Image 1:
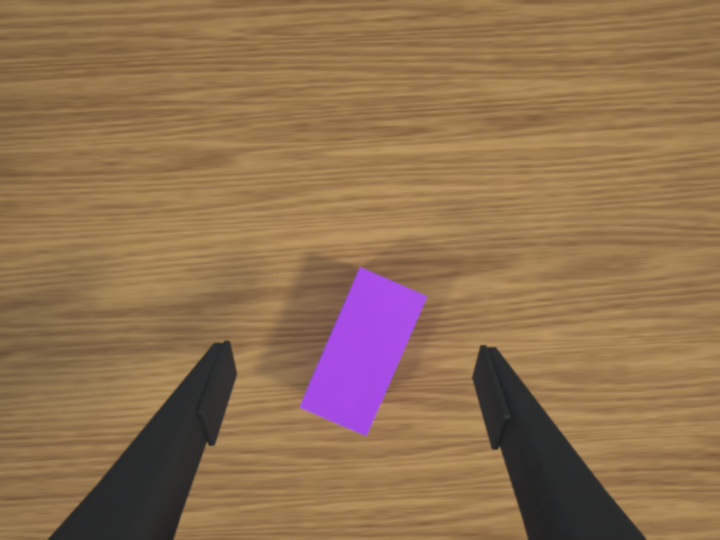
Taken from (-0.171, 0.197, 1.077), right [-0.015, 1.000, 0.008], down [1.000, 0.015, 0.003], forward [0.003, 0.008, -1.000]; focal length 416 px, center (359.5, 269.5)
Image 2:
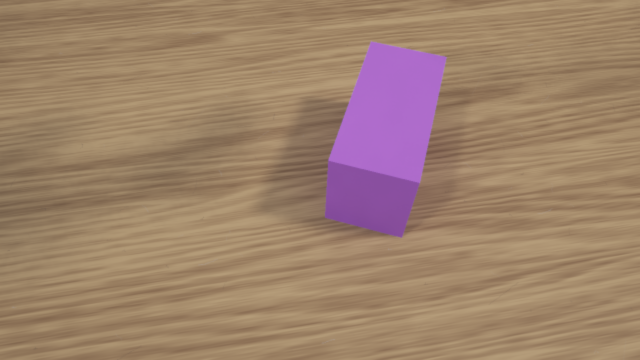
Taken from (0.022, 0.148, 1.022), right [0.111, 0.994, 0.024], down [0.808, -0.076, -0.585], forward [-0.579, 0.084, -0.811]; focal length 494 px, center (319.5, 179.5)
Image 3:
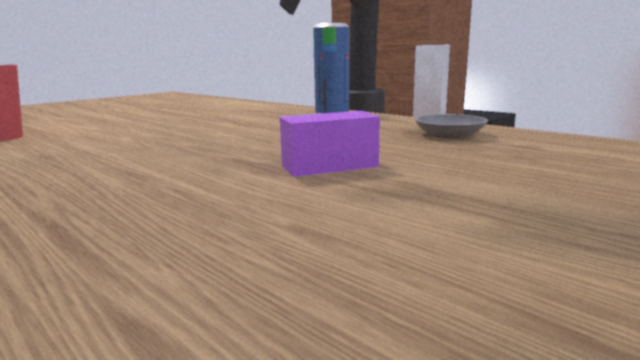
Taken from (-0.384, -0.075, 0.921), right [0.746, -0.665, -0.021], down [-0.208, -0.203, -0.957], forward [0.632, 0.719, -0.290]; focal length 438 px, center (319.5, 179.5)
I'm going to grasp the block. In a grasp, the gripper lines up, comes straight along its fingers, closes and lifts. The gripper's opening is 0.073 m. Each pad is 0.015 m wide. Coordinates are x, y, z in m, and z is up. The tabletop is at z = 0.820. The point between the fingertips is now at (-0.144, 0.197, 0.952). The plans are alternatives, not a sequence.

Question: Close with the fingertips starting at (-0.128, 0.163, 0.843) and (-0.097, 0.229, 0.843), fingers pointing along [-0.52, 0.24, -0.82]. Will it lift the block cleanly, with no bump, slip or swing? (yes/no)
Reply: yes

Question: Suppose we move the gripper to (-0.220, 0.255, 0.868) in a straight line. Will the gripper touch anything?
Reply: No

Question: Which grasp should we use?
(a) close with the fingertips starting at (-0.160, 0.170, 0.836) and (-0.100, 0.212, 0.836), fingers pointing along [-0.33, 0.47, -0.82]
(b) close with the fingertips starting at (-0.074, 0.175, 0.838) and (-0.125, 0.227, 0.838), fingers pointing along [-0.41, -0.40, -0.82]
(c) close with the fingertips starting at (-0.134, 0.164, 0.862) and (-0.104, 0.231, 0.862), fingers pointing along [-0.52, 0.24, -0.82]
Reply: (c)

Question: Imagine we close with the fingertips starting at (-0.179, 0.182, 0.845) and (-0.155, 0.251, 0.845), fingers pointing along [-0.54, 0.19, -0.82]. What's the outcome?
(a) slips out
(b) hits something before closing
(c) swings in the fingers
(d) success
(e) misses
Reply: d

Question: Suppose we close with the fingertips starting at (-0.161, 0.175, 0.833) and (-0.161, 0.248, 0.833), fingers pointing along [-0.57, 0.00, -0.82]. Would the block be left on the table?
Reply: No.

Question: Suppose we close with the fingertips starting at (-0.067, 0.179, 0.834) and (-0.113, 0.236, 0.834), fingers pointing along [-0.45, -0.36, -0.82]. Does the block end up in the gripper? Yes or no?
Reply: No

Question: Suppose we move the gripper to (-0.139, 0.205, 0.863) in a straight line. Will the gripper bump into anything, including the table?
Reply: No

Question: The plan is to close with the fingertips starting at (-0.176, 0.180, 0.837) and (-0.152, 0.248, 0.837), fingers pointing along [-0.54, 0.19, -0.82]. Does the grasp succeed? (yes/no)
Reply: yes

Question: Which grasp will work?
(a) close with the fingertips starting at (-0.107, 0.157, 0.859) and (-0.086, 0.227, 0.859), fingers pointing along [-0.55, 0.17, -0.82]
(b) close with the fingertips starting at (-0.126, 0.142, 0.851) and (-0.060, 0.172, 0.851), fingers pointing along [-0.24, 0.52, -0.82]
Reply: (a)
